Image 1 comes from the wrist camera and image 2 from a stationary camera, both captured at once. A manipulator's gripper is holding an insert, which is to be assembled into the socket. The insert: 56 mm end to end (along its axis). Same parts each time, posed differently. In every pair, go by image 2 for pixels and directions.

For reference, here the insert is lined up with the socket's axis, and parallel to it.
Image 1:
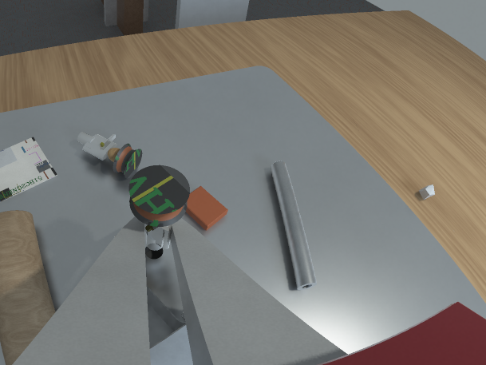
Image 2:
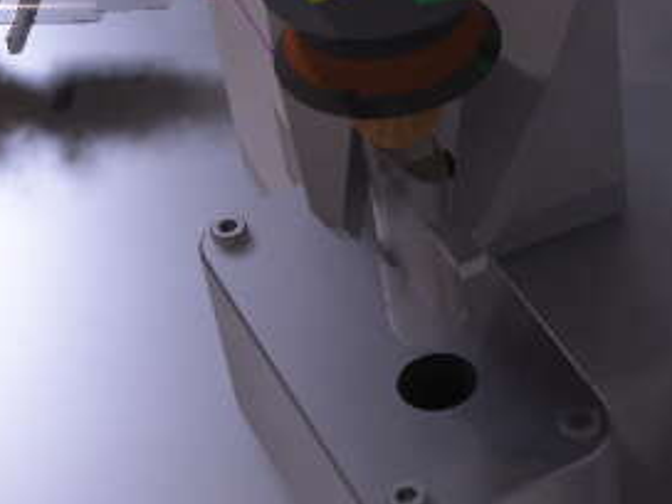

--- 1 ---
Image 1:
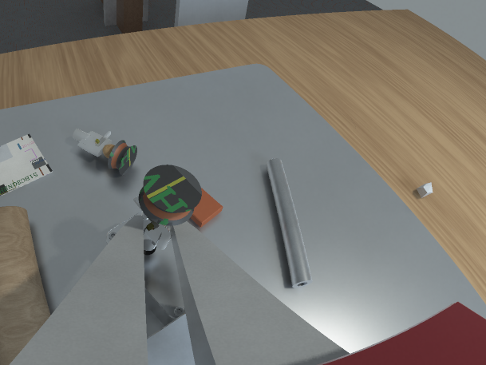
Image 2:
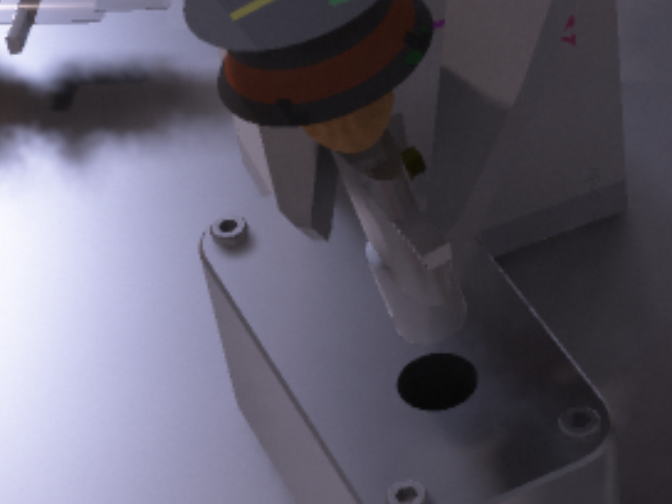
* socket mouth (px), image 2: [437, 381]
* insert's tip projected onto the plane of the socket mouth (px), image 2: [440, 369]
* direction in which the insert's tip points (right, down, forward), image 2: [0.25, 0.68, 0.69]
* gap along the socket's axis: 9.3 mm

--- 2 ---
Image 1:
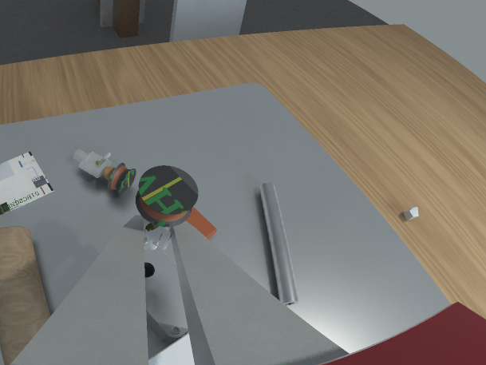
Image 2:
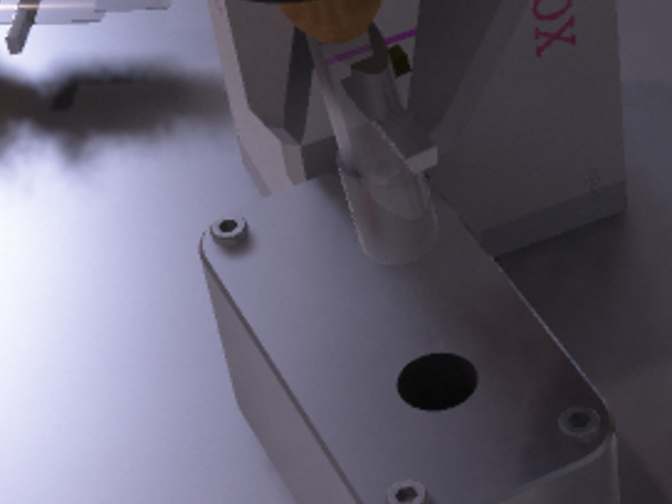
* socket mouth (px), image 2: [437, 381]
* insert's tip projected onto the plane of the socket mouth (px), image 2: [427, 408]
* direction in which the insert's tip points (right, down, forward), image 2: [0.17, 0.70, 0.70]
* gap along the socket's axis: 30.2 mm
